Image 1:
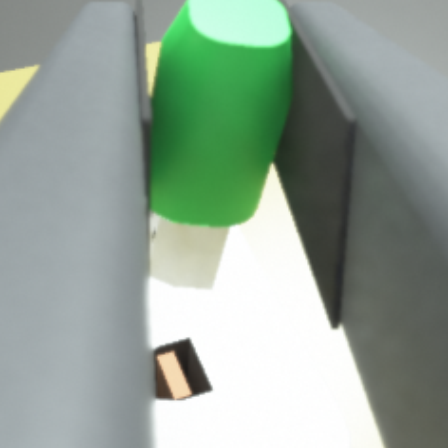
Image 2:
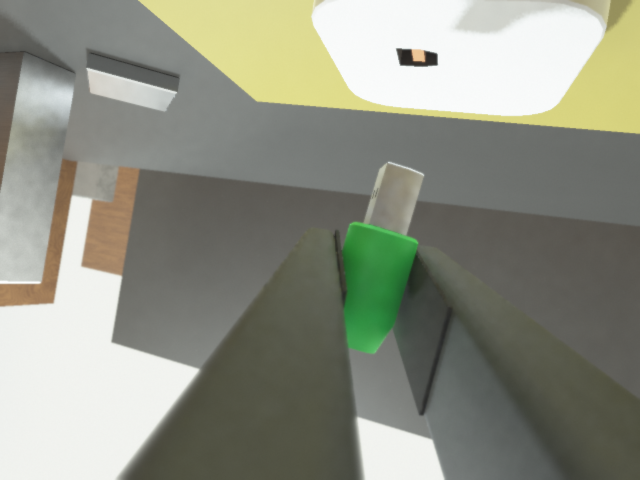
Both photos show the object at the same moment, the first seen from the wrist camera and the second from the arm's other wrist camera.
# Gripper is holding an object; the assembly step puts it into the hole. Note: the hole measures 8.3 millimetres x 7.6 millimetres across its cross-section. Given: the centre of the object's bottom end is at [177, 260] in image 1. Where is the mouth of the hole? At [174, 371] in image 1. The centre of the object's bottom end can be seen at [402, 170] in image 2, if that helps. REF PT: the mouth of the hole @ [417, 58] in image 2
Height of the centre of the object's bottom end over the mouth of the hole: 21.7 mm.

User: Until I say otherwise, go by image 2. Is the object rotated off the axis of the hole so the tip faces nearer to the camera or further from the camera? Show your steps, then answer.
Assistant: If it were straight, the object would be seen about 80° from end-on
It's seen about 78° from end-on
Its rear end leans 80 - 78 = 2° nearer to the camera, so its tip points further from the camera
Final answer: Further
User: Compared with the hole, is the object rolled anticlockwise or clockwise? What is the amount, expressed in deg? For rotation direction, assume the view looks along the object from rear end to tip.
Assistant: Clockwise, 18°
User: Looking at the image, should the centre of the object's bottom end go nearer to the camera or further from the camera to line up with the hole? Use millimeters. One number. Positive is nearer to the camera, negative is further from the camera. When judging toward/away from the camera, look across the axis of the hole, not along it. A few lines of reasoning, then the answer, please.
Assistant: Image 2: tip at [402, 170], hole at [417, 58]
Image 1: tip at [177, 260], hole at [174, 371]
Let g be the gap along the axis, d the offset away from image 2's camera, and s the offset to the right in image 2
s ≈ 0.5 mm
In image 2 it looks 19.8 mm out along the axis: 0.93 g + 0.38 d = 19.8
In image 1 it looks 11.6 mm out along the axis: 0.57 g + 0.79 d - 0.23 s = 11.6
Solving: g = 21.6 mm, d = -0.8 mm
Final answer: -0.8
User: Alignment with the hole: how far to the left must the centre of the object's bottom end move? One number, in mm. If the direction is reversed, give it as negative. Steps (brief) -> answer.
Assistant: Tip at [402, 170], hole at [417, 58]
Gap along the axis ≈ 21.7 mm
Pushed straight in, it lands at [420, 57]
Its miss has a component of 2.5 px to the right
Scale that way ≈ 5.35 px/mm
Offset = 2.5 / 5.35 = 0.5 mm
Final answer: +0.5
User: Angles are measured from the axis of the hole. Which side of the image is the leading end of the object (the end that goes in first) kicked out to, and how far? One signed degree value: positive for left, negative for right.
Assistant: -7°
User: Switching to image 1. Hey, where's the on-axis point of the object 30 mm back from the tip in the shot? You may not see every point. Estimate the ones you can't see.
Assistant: [230, 48]
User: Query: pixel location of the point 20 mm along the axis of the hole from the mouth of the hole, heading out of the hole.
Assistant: [179, 264]
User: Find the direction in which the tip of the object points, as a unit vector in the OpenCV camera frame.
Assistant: [-0.13, 0.82, 0.56]
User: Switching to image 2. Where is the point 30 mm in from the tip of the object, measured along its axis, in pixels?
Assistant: [356, 323]
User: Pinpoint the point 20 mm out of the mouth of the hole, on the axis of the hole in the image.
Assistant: [400, 162]
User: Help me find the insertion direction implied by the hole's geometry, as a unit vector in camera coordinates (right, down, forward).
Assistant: [0.16, -0.99, 0.01]
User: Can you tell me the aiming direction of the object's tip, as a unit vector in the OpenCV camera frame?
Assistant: [0.29, -0.96, 0.02]
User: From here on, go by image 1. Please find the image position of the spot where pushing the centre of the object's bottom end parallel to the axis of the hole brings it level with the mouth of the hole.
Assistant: [171, 376]
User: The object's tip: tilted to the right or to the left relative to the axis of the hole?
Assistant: Left
